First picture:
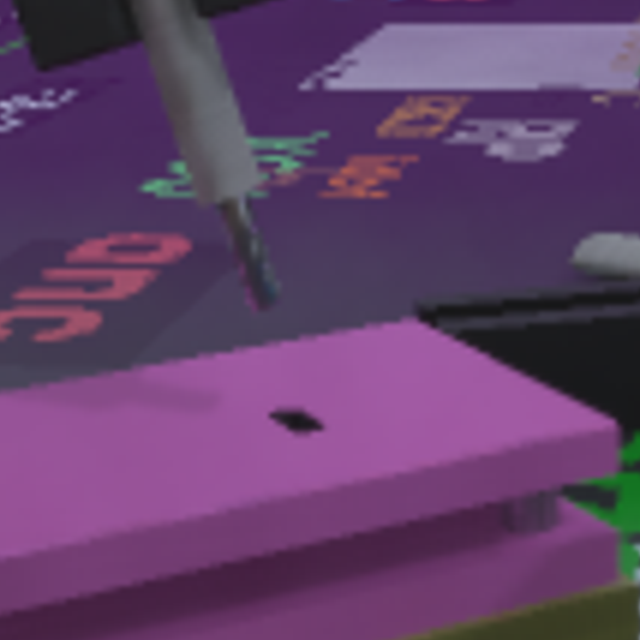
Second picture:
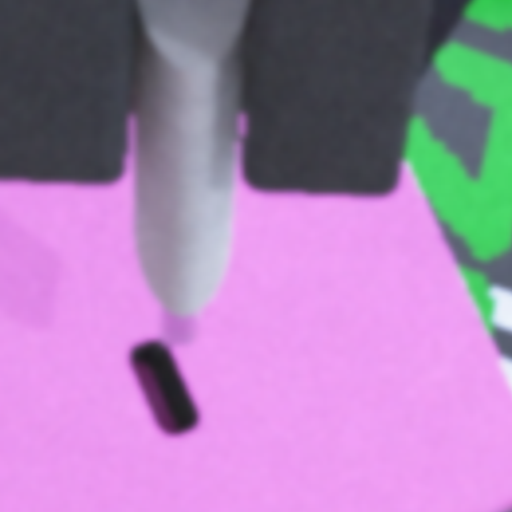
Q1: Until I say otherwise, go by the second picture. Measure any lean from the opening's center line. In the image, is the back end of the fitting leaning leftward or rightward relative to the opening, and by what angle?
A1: Leftward, 16°
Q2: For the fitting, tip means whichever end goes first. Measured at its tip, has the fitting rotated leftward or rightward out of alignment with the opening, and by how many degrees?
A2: Rightward, 16°
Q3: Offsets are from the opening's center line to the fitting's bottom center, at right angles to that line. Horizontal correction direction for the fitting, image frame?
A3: right
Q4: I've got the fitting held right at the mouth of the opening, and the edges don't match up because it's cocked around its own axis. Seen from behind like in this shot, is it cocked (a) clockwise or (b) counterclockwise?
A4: a
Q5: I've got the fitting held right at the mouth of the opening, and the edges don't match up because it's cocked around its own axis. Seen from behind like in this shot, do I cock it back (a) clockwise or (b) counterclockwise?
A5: b
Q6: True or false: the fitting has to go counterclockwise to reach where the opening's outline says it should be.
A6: True.
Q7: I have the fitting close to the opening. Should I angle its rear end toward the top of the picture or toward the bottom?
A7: Bottom
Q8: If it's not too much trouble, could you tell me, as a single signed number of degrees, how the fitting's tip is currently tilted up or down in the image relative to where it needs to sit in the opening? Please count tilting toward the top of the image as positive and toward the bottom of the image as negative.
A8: -7°
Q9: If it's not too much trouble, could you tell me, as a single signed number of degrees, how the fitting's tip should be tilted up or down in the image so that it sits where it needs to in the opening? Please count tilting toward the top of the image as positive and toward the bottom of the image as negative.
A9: +7°
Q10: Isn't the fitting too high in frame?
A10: Yes
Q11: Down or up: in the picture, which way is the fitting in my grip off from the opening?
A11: up
